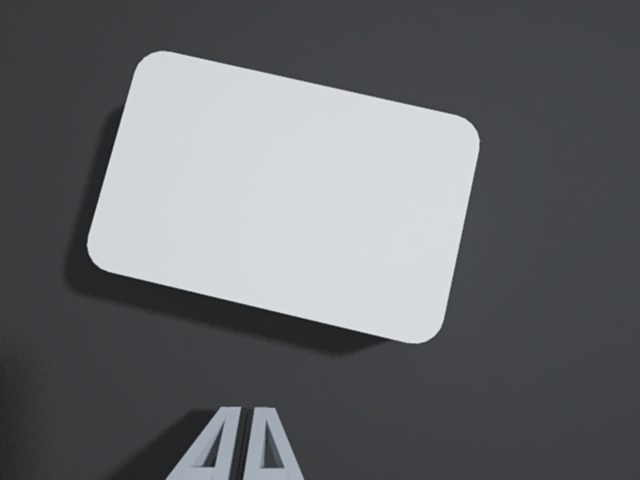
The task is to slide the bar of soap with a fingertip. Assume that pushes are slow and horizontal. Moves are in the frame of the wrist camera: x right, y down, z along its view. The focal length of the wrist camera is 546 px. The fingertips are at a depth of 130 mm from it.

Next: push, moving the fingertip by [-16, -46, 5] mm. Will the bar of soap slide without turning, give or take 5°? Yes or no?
No
